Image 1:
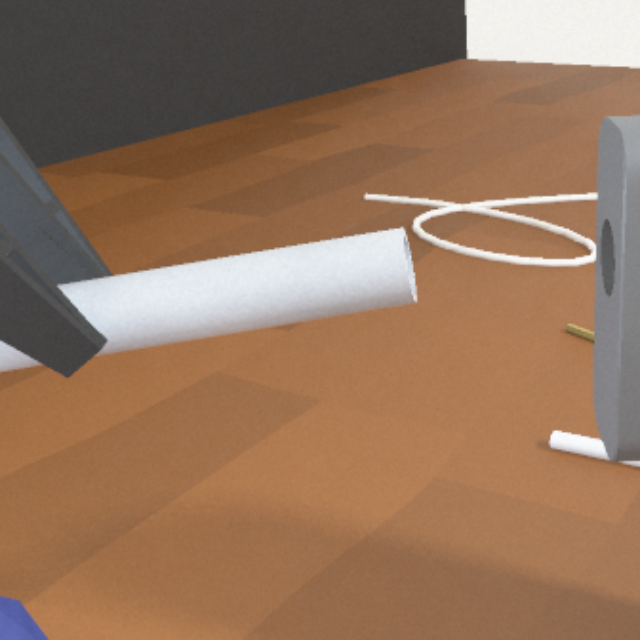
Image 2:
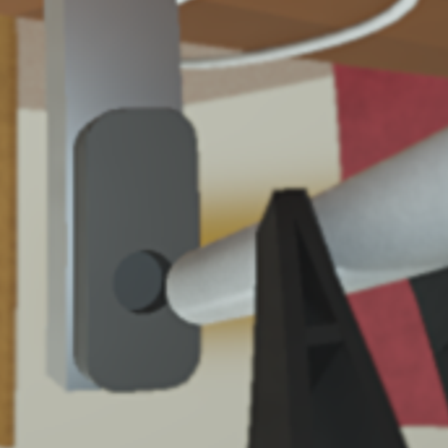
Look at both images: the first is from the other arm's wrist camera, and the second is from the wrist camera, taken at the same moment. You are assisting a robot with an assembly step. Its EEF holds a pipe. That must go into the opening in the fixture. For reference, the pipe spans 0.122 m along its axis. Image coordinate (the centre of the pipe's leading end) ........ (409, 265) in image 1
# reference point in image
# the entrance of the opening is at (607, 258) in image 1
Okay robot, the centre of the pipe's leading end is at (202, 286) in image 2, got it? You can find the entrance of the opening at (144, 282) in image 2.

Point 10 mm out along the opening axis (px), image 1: (549, 260)
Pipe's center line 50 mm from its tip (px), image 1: (122, 313)
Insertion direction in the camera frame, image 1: [1.00, -0.05, 0.06]
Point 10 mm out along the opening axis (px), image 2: (157, 283)
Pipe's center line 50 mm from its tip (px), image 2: (332, 243)
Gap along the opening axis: 33.8 mm
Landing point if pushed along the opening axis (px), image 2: (151, 280)
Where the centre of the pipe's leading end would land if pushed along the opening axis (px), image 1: (606, 257)
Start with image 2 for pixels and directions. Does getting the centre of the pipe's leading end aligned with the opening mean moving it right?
No
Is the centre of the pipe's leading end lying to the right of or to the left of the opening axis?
Right
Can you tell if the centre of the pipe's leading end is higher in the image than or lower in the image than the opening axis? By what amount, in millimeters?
Higher, 0.3 mm
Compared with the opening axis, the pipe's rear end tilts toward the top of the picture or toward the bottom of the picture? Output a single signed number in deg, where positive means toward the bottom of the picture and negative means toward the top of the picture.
-7.8
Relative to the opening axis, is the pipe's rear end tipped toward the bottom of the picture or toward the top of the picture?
Up
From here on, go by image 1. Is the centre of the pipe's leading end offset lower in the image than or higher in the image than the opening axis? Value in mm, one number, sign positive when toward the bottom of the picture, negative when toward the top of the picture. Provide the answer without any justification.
-0.2
